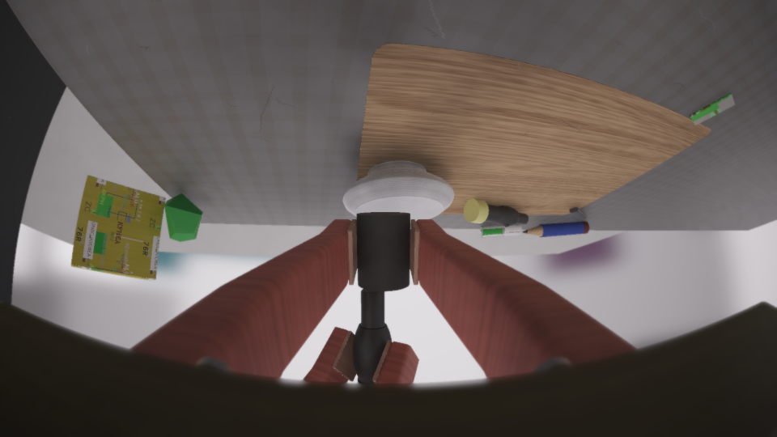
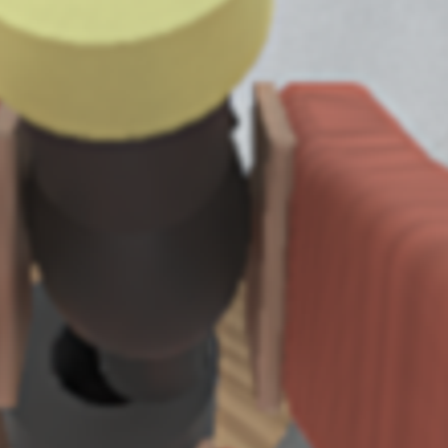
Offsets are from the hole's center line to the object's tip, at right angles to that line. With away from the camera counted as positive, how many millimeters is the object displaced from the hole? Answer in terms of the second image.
-1.7 mm
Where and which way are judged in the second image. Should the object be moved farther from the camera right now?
Yes
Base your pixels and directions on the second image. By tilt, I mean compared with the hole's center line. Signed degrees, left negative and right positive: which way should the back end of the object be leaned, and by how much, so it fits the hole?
+2°
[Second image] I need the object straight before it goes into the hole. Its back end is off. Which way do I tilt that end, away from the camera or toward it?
Away from the camera.
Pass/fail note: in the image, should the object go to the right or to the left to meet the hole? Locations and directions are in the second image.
To the left
